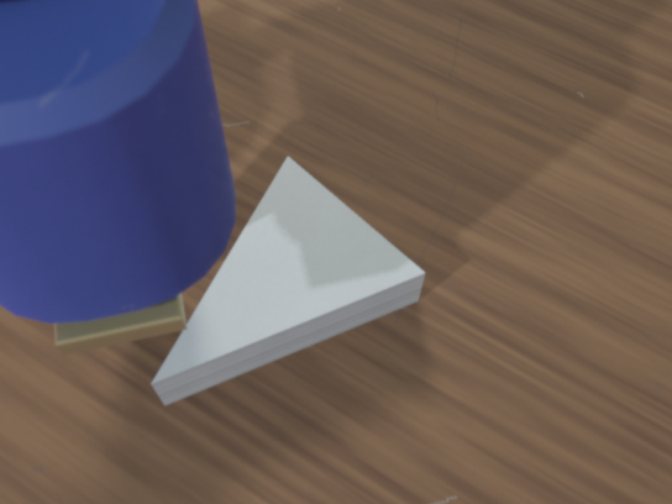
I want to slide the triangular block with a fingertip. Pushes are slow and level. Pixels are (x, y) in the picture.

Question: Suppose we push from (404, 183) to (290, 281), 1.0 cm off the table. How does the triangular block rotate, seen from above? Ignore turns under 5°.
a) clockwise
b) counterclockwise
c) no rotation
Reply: c
